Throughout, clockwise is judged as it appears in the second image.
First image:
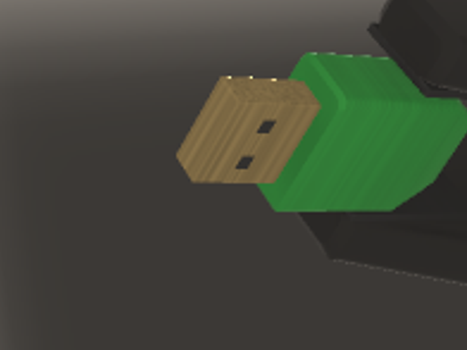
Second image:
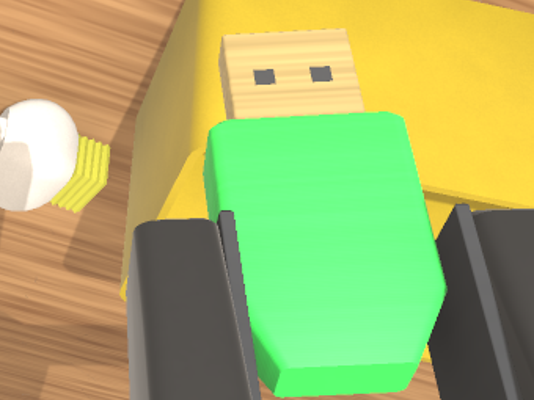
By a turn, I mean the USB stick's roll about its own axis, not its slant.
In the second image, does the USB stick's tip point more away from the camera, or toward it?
away

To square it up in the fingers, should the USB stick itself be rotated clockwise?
yes
